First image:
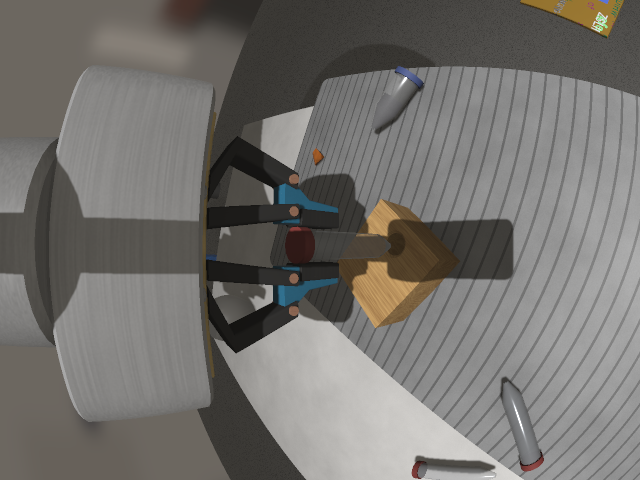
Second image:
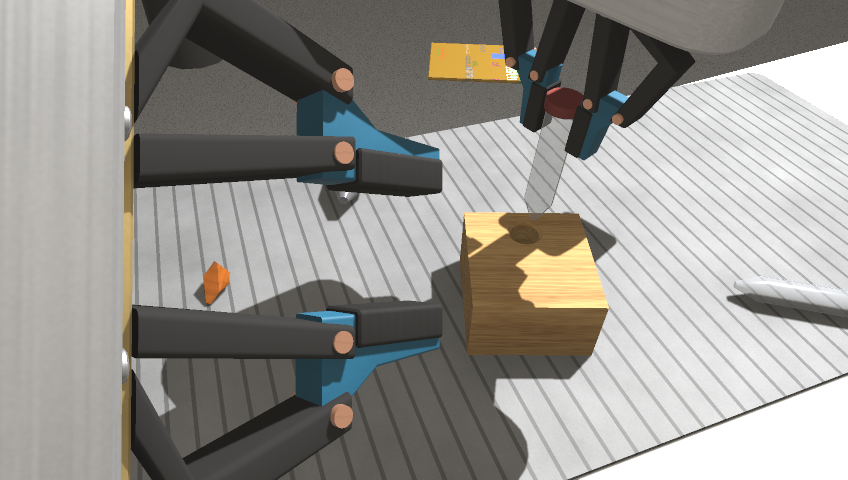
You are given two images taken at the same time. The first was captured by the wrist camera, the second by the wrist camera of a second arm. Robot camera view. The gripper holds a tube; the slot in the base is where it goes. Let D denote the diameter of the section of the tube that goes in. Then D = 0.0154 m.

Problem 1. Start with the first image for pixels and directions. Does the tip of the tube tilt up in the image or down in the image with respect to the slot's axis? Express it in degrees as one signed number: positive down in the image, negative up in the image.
-4

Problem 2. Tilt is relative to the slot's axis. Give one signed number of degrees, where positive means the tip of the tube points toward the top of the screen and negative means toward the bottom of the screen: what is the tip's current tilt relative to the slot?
4

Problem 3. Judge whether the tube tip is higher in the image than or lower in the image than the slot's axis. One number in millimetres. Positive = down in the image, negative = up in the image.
1.7

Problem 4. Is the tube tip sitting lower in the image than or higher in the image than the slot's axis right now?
Lower

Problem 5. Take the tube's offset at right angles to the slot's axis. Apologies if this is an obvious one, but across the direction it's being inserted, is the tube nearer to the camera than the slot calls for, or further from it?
nearer

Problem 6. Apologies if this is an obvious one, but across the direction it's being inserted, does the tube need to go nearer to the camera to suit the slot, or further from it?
further

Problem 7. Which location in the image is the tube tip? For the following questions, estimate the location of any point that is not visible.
(388, 245)

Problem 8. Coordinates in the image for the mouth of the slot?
(393, 244)

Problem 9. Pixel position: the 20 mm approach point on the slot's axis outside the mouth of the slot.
(376, 242)

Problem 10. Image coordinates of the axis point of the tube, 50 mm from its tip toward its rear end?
(335, 245)

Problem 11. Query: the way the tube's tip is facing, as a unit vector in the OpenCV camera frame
[0.76, 0.01, 0.65]

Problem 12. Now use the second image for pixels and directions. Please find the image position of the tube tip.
(533, 218)

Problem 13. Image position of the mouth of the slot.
(524, 232)

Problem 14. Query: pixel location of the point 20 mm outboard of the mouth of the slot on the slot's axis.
(530, 205)

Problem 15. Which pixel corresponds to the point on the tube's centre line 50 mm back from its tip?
(553, 145)

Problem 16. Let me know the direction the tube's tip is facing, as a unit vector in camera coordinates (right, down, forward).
[-0.05, 0.69, 0.72]

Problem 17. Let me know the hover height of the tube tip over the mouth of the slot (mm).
10.1 mm

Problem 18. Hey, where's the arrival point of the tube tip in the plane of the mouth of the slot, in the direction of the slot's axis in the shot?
(530, 231)

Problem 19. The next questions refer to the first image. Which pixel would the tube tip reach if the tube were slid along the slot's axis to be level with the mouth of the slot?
(397, 246)

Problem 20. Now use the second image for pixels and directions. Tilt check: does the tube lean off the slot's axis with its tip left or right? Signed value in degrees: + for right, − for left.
-3

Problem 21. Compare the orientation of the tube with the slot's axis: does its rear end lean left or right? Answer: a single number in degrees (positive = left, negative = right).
-3
